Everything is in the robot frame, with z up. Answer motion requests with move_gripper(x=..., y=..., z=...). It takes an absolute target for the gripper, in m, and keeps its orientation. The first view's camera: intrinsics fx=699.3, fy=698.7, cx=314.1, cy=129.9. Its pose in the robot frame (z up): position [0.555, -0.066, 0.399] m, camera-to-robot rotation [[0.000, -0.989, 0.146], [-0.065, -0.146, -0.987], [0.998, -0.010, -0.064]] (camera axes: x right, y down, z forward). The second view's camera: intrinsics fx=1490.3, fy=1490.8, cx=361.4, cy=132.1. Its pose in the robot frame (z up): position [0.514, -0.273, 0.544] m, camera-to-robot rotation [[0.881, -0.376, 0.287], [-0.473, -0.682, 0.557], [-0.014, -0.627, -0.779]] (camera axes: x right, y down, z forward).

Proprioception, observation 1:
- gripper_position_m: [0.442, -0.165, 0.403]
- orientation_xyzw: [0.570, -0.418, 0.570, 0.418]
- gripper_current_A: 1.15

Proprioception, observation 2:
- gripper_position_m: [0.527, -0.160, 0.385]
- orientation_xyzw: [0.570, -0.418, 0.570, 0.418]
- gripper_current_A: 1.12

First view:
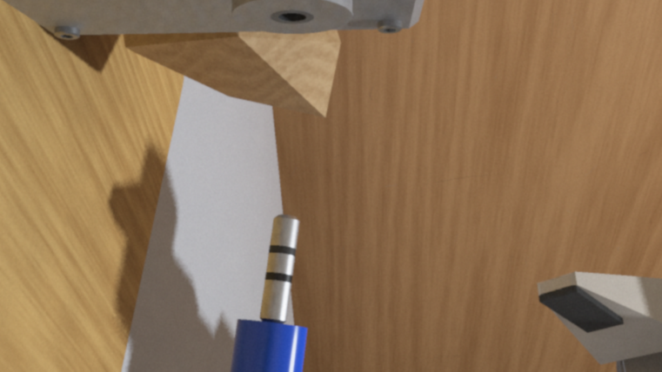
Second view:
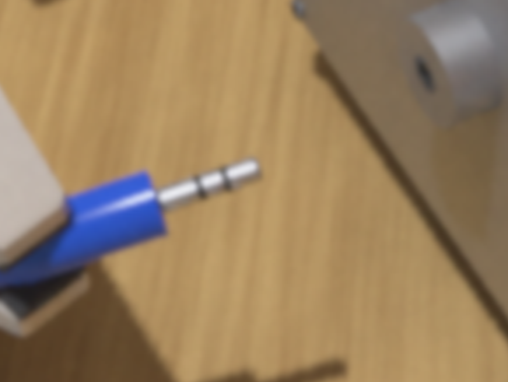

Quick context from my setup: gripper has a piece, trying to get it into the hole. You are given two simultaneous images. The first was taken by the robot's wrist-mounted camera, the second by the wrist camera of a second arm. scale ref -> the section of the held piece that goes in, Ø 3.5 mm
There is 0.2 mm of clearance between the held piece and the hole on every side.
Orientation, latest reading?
[0.570, -0.418, 0.570, 0.418]
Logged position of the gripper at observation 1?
[0.442, -0.165, 0.403]
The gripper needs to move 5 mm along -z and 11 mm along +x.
move_gripper(x=0.538, y=-0.160, z=0.380)
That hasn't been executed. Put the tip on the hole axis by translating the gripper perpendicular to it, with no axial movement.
move_gripper(x=0.527, y=-0.157, z=0.386)
